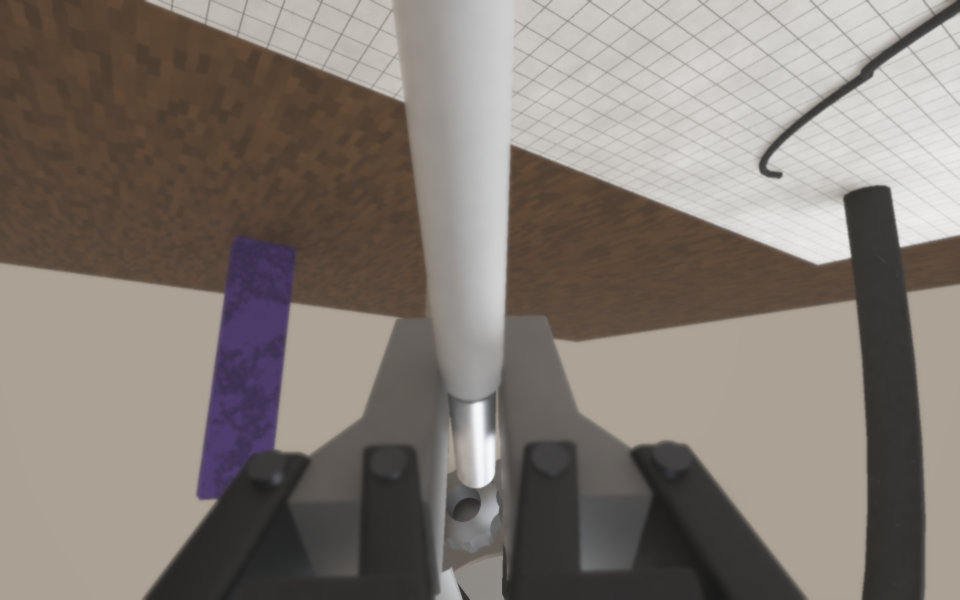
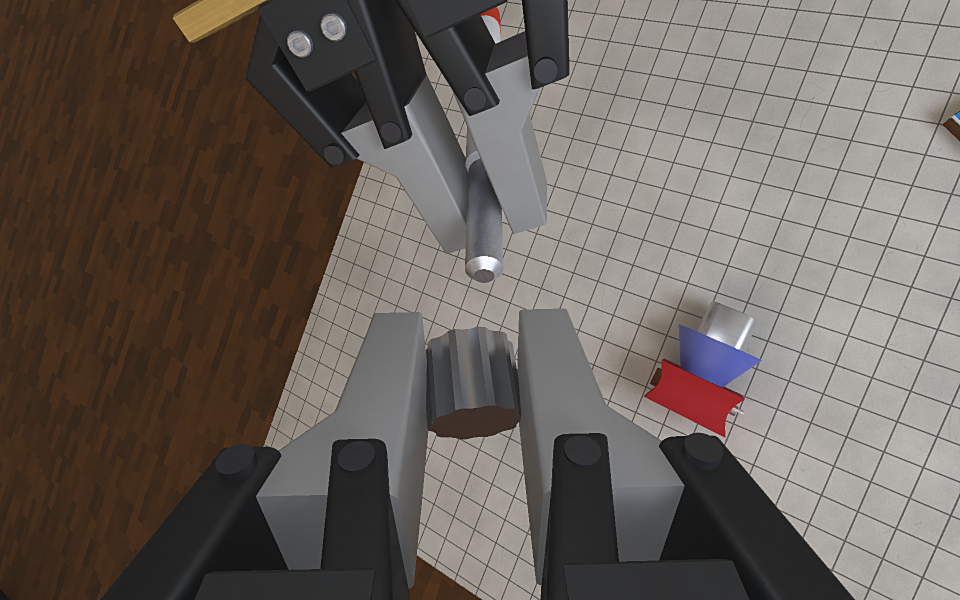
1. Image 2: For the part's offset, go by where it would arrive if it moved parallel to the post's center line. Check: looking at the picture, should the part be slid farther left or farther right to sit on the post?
Farther right

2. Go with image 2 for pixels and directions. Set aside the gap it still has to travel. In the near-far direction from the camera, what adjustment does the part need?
Move it nearer the camera.

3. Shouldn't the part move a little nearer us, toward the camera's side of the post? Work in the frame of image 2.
Yes

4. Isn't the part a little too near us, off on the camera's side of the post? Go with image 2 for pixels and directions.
No

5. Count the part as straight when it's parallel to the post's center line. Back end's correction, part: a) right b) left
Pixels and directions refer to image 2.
b

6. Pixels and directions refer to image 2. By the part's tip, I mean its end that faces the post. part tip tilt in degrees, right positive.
-7

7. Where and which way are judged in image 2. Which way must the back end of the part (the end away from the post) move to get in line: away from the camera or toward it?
Toward it

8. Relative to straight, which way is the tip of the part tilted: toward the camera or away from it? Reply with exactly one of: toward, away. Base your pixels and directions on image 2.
toward
